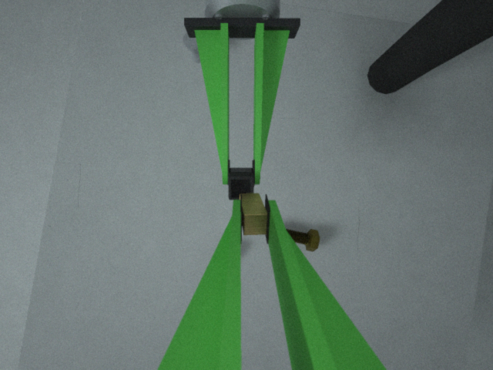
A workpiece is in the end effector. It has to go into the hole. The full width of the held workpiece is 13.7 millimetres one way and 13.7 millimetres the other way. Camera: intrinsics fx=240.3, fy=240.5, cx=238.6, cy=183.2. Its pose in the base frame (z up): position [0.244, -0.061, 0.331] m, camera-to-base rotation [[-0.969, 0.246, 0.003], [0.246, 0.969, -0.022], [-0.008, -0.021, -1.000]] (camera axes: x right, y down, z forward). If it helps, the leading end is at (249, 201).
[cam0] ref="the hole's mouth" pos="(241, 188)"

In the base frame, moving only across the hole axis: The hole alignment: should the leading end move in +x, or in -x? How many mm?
+x, 3.9 mm

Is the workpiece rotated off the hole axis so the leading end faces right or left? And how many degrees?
left, 5 degrees

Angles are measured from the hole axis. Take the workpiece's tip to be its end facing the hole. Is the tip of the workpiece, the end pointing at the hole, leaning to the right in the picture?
No

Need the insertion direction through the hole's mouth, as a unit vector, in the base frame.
[-0.08, -0.35, -0.93]

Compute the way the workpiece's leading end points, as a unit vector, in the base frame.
[-0.01, -0.36, -0.93]

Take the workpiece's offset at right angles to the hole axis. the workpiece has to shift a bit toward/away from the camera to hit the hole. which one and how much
toward, 6.7 mm

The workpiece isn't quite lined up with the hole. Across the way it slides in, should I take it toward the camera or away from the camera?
toward

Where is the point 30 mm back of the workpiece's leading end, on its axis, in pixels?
(254, 222)

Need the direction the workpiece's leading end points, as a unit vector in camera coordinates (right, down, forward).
[-0.08, -0.33, 0.94]

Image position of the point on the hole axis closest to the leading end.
(241, 193)

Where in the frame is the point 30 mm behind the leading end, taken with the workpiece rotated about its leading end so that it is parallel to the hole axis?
(250, 222)

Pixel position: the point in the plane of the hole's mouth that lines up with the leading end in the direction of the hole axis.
(248, 196)
